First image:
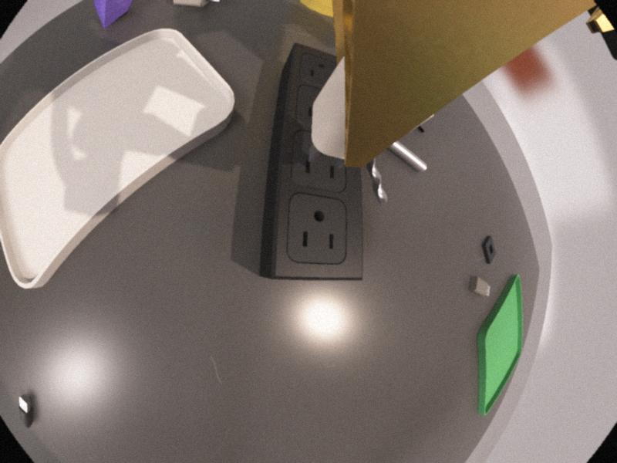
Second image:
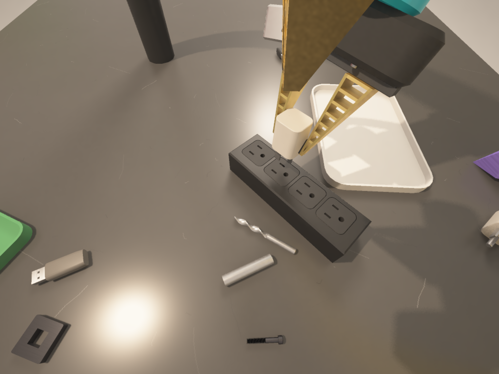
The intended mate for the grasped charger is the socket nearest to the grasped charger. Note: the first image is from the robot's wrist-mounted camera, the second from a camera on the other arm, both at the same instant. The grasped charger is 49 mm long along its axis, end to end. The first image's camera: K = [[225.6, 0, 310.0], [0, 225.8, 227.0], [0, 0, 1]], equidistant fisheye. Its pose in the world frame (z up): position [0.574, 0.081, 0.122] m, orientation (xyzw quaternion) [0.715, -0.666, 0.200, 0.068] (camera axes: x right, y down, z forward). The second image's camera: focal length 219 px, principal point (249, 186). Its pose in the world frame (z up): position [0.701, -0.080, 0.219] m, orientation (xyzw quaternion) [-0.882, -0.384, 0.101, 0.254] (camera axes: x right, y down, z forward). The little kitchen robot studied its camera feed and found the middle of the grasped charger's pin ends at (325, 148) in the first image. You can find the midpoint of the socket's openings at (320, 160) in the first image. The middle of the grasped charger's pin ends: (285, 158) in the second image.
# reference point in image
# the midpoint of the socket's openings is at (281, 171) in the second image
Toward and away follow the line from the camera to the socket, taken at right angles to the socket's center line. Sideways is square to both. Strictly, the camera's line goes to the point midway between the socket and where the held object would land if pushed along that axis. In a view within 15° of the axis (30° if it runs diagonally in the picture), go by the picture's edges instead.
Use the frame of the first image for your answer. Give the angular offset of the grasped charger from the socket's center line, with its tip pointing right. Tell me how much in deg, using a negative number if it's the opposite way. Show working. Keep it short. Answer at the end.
Tip at (325, 148)
10 mm back along its center line: (335, 136)
If it were straight, that would be at (336, 136)
The difference has a component of 0.4 px left
At about 2.55 px/mm, that's 0.4 / 2.55 = 0.2 mm
Its rear end leans asin(0.2 / 10) = 1° that way, so its tip points right
Answer: 1
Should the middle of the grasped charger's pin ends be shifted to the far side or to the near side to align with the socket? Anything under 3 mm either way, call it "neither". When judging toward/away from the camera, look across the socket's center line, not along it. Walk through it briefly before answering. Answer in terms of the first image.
The first image: tip at (325, 148), socket at (320, 160)
The second image: tip at (285, 158), socket at (281, 171)
Let g be the gap along the axis, d the offset away from the first image's camera, and s the offset to the right in the first image
s ≈ -2.2 mm
In the first image it looks 5.1 mm out along the axis: 0.6 g + 0.8 d + 0.01 s = 5.1
In the second image it looks 13.0 mm out along the axis: 0.6 g - 0.74 d - 0.31 s = 13.0
Solving: g = 14.8 mm, d = -4.7 mm
Answer: far side
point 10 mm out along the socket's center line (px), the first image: (329, 150)
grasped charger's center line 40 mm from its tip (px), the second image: (292, 127)
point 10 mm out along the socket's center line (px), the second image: (283, 165)
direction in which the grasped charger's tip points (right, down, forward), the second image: [-0.03, 0.55, 0.83]
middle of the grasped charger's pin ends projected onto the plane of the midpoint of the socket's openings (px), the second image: (282, 167)
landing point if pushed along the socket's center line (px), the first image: (311, 162)
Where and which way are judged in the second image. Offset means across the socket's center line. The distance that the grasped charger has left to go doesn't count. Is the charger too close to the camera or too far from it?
Too far
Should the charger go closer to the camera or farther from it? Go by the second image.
Closer
